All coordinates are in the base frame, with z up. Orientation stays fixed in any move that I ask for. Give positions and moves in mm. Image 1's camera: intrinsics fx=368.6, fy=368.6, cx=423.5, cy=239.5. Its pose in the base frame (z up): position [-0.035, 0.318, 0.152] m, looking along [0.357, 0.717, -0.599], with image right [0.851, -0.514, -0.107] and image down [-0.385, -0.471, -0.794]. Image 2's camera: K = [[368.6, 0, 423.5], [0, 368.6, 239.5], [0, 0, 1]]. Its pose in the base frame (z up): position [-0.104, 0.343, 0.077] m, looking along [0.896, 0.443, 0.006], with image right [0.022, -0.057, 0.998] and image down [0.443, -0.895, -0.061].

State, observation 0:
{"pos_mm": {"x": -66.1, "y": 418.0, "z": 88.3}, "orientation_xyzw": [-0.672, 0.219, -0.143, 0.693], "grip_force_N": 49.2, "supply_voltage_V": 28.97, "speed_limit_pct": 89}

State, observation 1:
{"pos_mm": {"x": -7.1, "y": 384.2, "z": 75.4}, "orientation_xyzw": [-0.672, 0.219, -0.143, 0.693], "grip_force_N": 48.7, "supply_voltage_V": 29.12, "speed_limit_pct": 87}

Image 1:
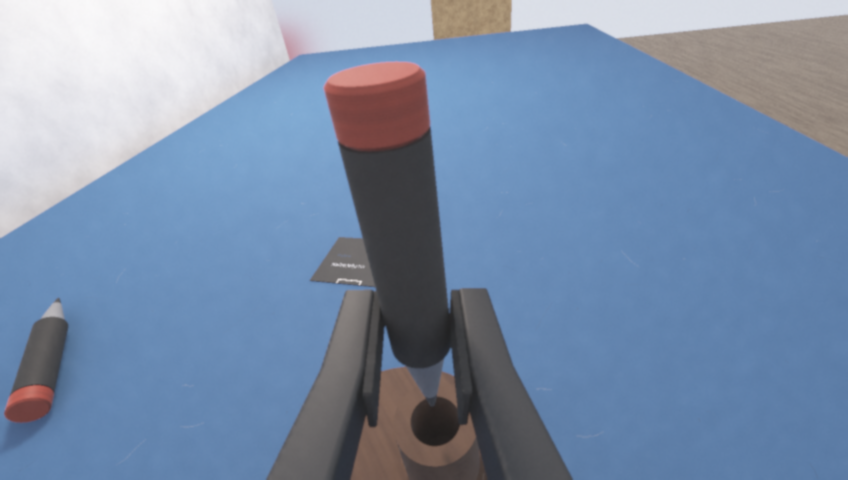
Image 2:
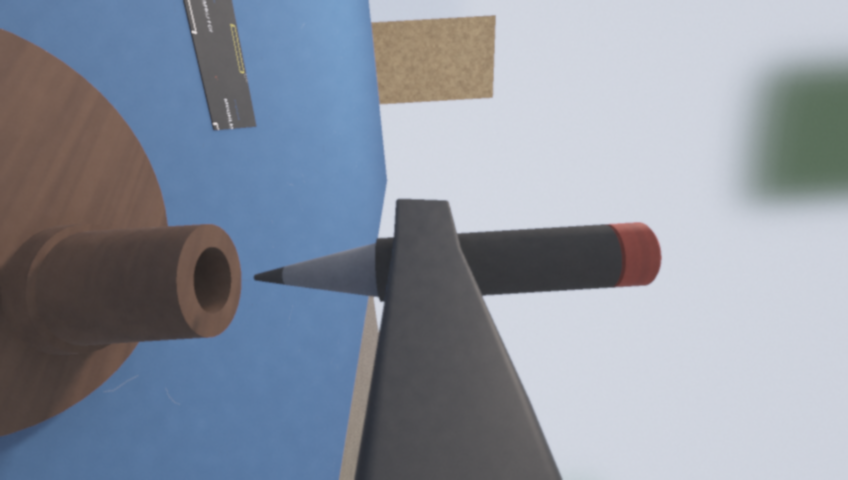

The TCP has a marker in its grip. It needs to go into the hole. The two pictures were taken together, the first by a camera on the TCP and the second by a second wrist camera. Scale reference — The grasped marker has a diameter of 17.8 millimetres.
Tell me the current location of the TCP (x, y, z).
{"x": -7.1, "y": 384.2, "z": 75.4}
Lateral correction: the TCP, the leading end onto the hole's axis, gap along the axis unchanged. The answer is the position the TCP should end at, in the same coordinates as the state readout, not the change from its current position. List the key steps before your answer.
Now at {"x": -7.1, "y": 384.2, "z": 75.4}
Move by {"x": 0.0, "y": 0.1, "z": 0.0}
x: -7.1 + 0.0 = -7.1
y: 384.2 + 0.1 = 384.3
z: 75.4 + 0.0 = 75.4
=> {"x": -7.1, "y": 384.3, "z": 75.4}
